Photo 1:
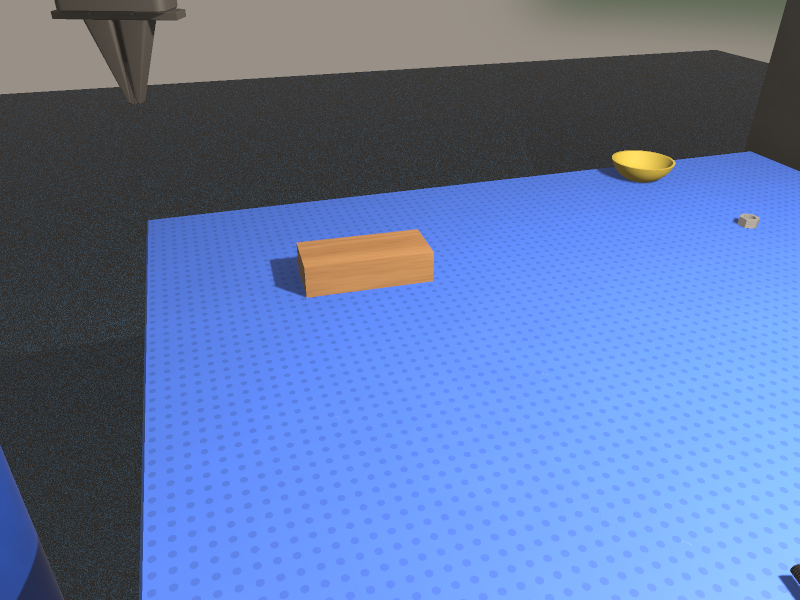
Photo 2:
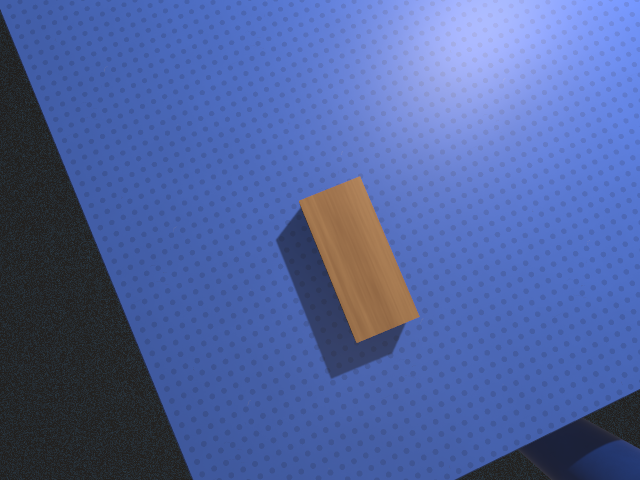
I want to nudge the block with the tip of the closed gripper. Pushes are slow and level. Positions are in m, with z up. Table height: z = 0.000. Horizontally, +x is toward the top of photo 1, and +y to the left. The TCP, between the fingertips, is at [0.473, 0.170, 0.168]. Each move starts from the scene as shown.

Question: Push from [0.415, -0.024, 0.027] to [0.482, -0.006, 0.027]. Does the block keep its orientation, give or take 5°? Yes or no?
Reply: No

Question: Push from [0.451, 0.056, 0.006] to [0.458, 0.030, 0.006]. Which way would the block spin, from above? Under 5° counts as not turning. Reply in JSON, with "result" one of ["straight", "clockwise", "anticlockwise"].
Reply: {"result": "straight"}
